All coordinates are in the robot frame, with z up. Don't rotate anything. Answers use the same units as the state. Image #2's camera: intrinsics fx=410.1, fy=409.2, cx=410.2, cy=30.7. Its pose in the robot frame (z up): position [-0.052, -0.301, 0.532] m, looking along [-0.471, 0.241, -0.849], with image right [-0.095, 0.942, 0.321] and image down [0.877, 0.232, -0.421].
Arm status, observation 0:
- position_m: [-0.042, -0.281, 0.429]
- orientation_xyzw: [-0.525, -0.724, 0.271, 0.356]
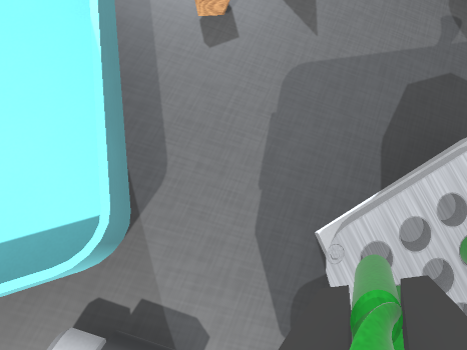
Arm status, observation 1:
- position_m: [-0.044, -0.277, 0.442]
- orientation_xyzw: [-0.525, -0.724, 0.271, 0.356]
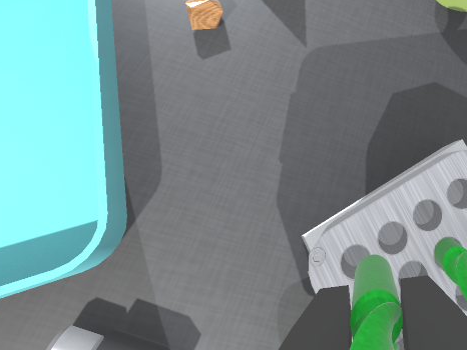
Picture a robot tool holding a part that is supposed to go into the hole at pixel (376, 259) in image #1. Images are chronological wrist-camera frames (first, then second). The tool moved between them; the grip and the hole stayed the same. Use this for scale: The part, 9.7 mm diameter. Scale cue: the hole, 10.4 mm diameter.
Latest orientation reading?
[-0.525, -0.724, 0.271, 0.356]

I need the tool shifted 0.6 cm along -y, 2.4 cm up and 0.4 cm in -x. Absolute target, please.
[-0.048, -0.283, 0.466]

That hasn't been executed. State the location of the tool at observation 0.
[-0.042, -0.281, 0.429]
